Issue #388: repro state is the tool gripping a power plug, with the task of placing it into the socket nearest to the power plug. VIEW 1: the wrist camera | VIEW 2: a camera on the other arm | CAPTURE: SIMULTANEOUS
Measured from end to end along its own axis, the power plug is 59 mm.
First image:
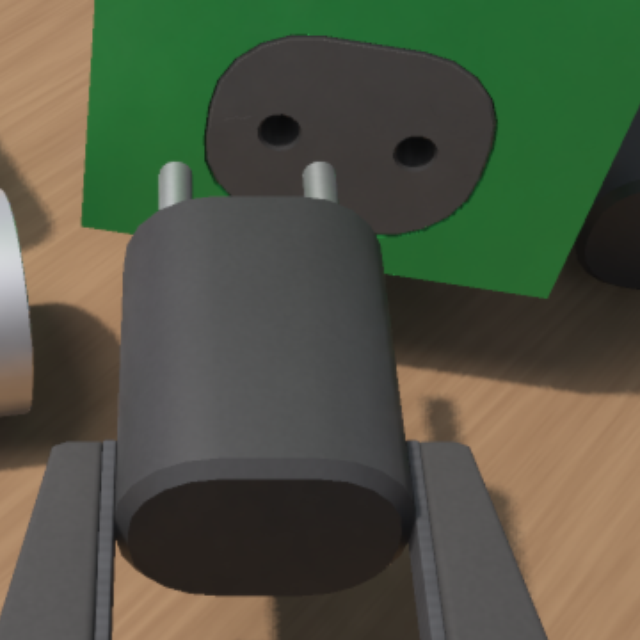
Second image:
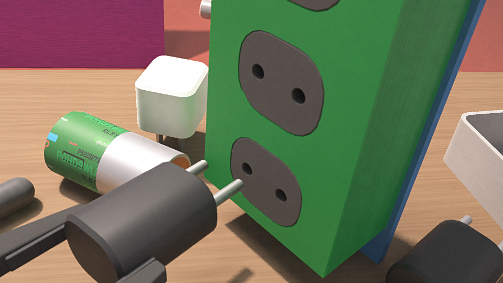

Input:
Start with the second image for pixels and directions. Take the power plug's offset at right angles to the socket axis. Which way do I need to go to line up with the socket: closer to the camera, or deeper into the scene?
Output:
Closer to the camera.

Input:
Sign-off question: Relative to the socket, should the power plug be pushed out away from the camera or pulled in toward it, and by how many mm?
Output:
In toward the camera, 8.1 mm

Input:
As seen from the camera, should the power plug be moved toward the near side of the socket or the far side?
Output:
near

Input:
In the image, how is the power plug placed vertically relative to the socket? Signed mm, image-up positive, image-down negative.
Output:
+10.5 mm

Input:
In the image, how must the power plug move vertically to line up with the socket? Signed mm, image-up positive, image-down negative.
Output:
-10.5 mm

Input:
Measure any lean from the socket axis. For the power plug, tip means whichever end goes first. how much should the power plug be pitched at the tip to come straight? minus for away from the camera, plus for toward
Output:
+4°

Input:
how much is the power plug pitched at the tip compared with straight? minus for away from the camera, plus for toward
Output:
-4°

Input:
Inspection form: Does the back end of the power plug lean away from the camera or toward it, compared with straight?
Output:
The back end leans 4° toward the camera.

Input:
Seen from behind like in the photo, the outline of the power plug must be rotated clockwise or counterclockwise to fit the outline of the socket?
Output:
clockwise

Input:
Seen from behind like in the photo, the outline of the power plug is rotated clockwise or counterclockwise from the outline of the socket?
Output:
counterclockwise

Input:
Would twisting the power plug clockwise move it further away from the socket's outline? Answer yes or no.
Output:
No

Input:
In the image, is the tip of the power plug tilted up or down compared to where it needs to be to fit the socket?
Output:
up

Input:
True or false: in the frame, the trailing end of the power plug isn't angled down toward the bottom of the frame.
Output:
False
